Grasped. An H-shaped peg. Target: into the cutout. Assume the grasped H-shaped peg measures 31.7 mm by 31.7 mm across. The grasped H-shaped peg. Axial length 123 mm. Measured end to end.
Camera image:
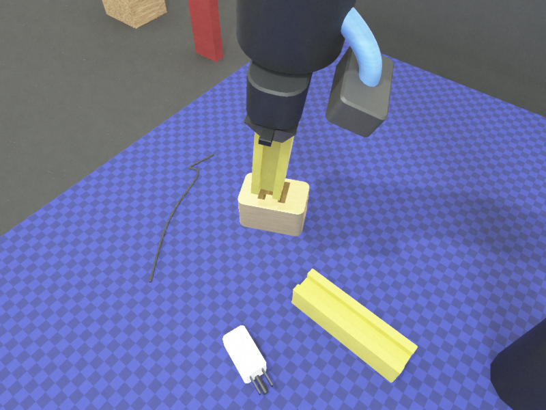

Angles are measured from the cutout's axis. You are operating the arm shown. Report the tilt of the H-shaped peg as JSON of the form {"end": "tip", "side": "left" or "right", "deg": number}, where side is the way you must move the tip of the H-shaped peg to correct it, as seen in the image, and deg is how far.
{"end": "tip", "side": "right", "deg": 4.2}

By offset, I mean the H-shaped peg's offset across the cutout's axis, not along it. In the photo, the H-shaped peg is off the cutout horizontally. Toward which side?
The left side

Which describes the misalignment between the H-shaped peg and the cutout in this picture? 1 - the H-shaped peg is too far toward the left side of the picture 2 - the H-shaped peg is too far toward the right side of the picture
1

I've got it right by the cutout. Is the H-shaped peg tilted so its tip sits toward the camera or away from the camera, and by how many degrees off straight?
Tip away from the camera, 9.9°

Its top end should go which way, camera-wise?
Away from the camera.

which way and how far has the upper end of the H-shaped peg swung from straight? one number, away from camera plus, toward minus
-9.9°

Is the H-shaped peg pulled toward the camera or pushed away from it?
pulled

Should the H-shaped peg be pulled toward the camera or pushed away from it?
pushed

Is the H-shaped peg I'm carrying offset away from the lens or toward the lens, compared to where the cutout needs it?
It's offset toward the lens.
